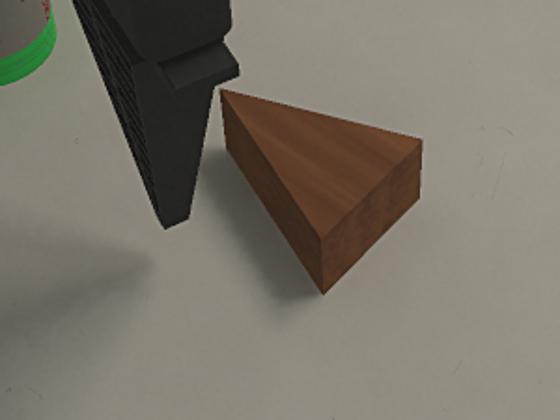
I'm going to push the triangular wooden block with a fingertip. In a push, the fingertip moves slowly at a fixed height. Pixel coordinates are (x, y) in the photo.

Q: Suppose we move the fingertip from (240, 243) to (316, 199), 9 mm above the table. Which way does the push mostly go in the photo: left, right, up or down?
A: right

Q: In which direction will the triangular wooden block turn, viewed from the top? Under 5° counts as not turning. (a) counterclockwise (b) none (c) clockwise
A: b
